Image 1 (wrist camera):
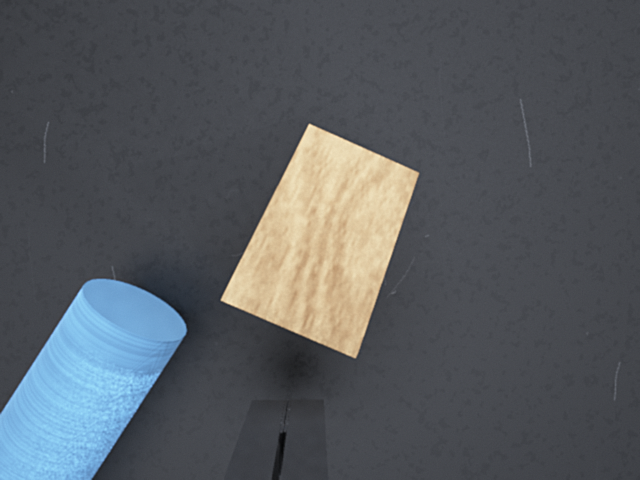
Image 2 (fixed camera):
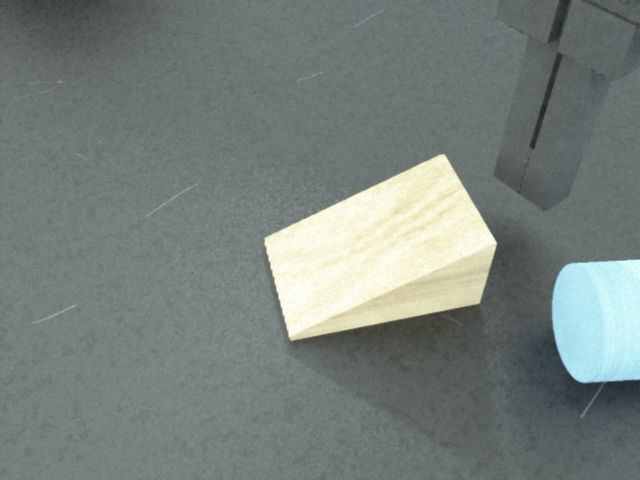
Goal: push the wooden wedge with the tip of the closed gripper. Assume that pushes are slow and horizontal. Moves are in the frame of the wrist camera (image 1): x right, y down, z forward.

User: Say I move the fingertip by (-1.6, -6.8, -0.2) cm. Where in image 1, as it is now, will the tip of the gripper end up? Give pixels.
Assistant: (243, 238)

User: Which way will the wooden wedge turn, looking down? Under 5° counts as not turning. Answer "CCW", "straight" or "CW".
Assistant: CW
